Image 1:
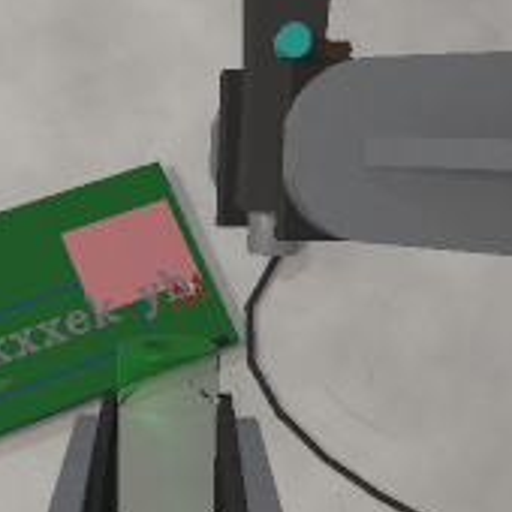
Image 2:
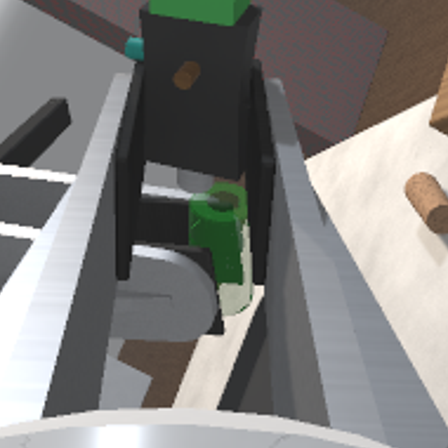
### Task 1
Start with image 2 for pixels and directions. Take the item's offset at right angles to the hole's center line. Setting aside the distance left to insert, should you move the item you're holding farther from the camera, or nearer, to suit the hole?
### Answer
Farther

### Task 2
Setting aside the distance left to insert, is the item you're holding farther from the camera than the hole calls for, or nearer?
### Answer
Nearer

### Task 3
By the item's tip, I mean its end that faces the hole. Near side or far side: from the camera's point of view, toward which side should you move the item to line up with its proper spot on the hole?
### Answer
Far side

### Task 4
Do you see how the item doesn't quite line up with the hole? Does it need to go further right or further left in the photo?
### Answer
It needs to go further right.

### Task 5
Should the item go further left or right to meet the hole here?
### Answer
right

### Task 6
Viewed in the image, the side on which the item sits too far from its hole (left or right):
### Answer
Left
